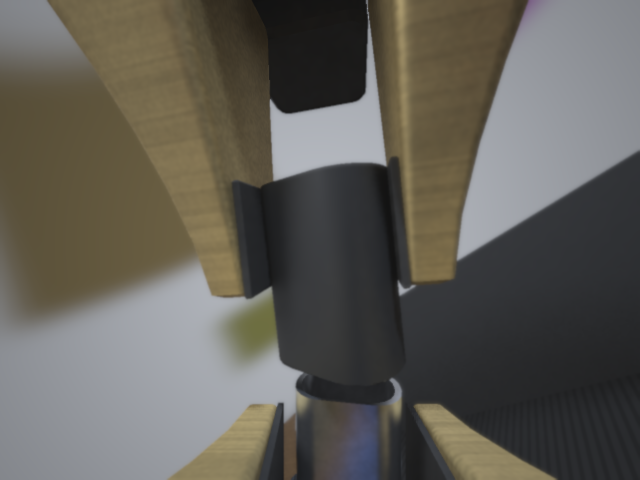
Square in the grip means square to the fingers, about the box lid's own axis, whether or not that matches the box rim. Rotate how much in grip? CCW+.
+29°
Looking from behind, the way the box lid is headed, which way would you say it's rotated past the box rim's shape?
Clockwise.
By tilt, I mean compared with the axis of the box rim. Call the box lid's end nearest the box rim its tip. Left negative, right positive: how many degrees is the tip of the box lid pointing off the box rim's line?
6°
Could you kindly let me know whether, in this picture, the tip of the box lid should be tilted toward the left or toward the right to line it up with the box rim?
The tip should be tilted toward the left.
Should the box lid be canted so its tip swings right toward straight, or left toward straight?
Left
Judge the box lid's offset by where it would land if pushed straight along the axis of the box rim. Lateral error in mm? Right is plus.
-1.3 mm
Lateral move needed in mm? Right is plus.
1.3 mm
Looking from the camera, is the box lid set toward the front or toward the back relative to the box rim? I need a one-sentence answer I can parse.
It is set toward the back.
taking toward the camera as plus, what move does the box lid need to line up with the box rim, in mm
+1.1 mm
